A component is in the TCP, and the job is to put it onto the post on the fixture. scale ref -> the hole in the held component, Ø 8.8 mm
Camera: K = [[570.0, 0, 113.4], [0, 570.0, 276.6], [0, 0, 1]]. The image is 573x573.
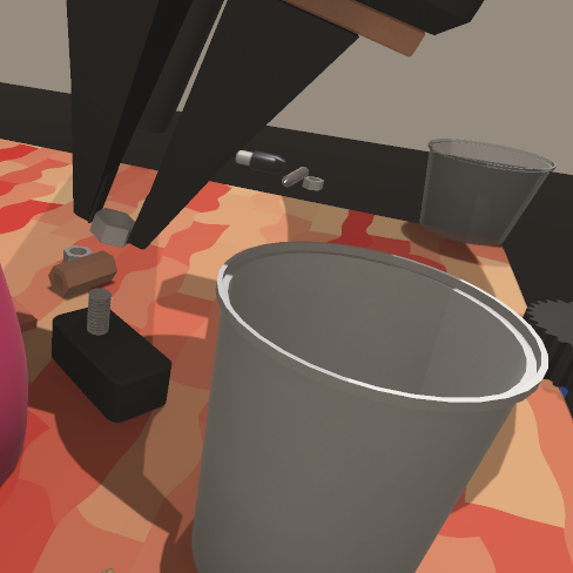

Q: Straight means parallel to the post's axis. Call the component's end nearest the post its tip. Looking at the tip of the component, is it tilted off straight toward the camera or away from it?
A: Away
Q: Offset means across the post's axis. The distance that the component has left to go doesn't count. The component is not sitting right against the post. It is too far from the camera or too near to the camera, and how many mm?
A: Too far from the camera, by 3.2 mm.
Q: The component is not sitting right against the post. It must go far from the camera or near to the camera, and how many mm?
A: Near to the camera, by 3.2 mm.
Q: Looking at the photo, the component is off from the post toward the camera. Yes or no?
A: No
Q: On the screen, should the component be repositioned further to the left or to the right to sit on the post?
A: It should be repositioned further to the left.
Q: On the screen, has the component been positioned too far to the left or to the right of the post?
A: It has been positioned too far to the right.
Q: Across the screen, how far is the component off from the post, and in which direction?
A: 2.1 mm to the right
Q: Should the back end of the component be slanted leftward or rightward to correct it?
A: It should be slanted leftward.
